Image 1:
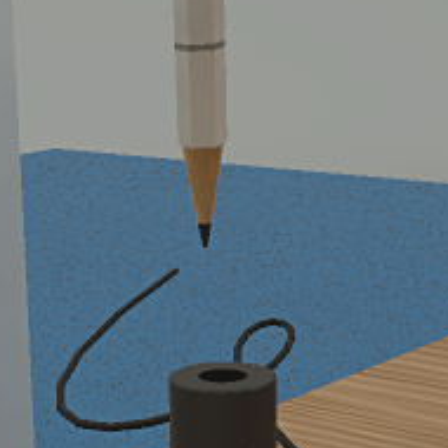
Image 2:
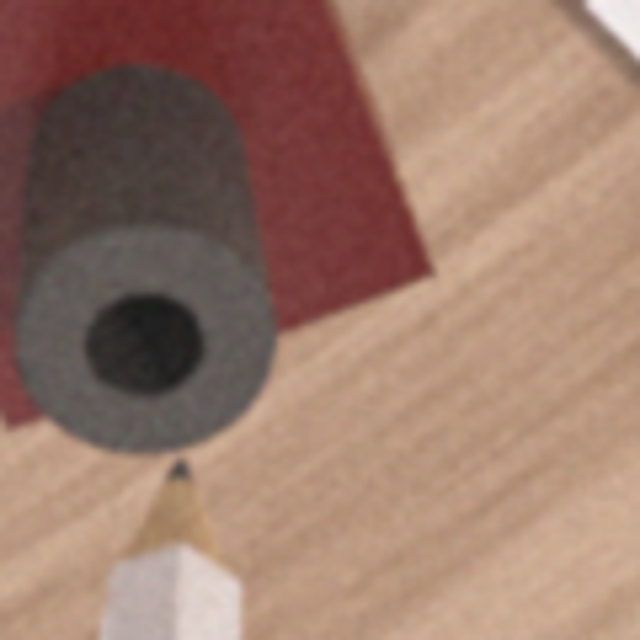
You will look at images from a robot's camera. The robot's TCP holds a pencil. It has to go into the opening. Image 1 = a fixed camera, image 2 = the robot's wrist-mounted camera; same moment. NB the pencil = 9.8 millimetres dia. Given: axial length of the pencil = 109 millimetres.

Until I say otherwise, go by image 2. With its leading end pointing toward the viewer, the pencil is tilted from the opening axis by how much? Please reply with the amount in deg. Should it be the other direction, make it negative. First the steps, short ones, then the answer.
Leading end at (180, 463)
20 mm back along its center line: (171, 595)
If it were straight, that would be at (190, 601)
The difference has a component of 6.7 px toward the viewer
At about 12.28 px/mm, that's 6.7 / 12.28 = 0.5 mm
Its tail end leans asin(0.5 / 20) = 1° that way, so its leading end points away from the viewer
So: -1
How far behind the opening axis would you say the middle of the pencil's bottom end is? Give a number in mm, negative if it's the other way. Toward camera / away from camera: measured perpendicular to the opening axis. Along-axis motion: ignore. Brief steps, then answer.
Image 2: leading end at (180, 463), opening at (145, 345)
Image 1: leading end at (205, 247), opening at (222, 375)
Let g be the gap along the axis, d the offset away from image 2's camera, and s the offset to the right in image 2
s ≈ 2.2 mm
In image 2 it looks 9.1 mm out along the axis: 0.43 g + 0.9 d - 0.01 s = 9.1
In image 1 it looks 26.1 mm out along the axis: 0.96 g + 0.08 d + 0.27 s = 26.1
Solving: g = 26.8 mm, d = -2.7 mm
So: -2.7
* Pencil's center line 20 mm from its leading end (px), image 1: (202, 149)
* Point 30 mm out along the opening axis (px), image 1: (221, 232)
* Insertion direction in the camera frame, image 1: [0.05, 0.96, 0.29]
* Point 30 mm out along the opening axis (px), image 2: (153, 516)
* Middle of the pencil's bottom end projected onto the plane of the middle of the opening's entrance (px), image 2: (169, 315)
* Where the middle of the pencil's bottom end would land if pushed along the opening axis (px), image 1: (207, 374)
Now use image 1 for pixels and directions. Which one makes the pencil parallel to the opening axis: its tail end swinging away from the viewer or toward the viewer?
Away
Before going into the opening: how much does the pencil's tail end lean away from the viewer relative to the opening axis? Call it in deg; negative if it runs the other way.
-4
